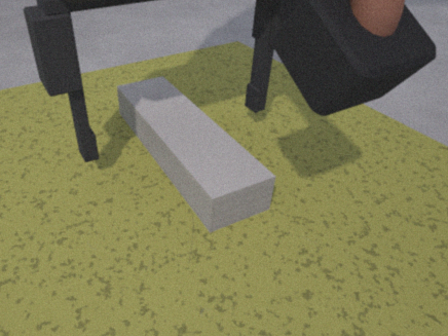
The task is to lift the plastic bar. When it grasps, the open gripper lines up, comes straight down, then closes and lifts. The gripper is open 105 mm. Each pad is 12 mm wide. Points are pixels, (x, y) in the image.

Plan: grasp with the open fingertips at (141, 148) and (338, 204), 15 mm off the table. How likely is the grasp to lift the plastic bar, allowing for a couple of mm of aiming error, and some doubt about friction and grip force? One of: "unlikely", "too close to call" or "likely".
too close to call
